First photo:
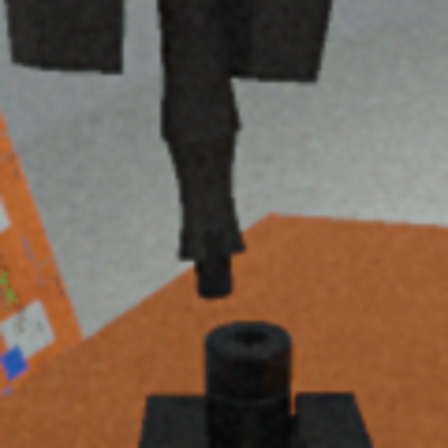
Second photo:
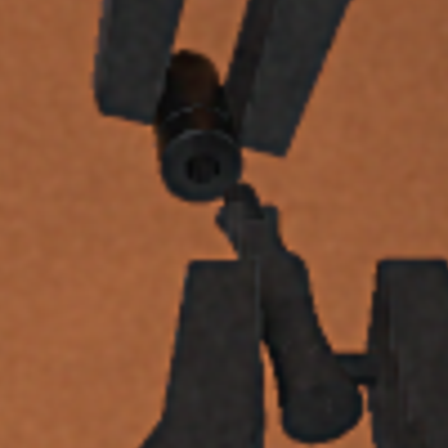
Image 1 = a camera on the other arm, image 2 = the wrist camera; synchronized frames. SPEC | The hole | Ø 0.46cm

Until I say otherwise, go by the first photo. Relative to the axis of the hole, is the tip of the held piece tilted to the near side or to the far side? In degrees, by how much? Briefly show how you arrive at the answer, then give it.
If it were straight, the held piece would be seen about 69° from end-on
It's seen about 69° from end-on
Its rear end leans 69 - 69 = 0°
Final answer: 0°
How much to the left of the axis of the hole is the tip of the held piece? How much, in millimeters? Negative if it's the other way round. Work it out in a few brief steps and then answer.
Tip at (215, 293), hole at (248, 337)
Gap along the axis ≈ 6.1 mm
Pushed straight in, it lands at (216, 340)
Its miss has a component of 31.9 px left
Scale that way ≈ 8.22 px/mm
Offset = 31.9 / 8.22 = 3.9 mm
Final answer: 3.9
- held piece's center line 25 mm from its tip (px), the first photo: (194, 58)
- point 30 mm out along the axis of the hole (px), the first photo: (249, 65)
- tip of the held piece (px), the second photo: (239, 195)
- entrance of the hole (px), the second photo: (202, 169)
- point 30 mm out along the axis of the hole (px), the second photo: (234, 312)
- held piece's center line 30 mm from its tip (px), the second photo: (298, 349)
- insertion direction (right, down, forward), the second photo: [-0.13, -0.68, 0.72]
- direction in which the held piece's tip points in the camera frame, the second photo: [-0.20, -0.69, 0.70]
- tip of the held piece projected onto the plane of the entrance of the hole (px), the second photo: (232, 170)
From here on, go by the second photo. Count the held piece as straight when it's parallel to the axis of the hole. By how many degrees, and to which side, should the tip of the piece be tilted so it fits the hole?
4° to the right
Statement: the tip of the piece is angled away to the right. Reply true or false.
false
